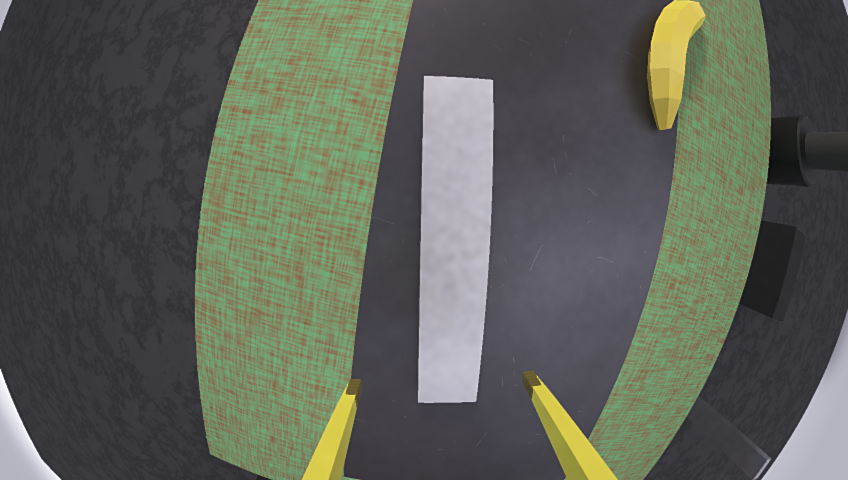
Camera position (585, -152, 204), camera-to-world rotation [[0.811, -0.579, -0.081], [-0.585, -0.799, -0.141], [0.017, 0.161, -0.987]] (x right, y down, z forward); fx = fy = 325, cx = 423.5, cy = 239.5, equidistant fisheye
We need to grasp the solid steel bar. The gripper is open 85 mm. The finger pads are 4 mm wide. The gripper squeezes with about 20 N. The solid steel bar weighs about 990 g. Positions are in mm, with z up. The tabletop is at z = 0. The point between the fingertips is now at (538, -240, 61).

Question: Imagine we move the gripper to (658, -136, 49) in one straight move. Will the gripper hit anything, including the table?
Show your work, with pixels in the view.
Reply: Path of the gripper's tip: (443, 383) to (517, 78)
Height above the table: 61 mm to 49 mm
Nothing is in the way.
Answer: No.

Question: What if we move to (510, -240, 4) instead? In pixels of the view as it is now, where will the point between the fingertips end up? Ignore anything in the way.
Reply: (404, 357)

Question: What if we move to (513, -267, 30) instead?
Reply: (432, 402)
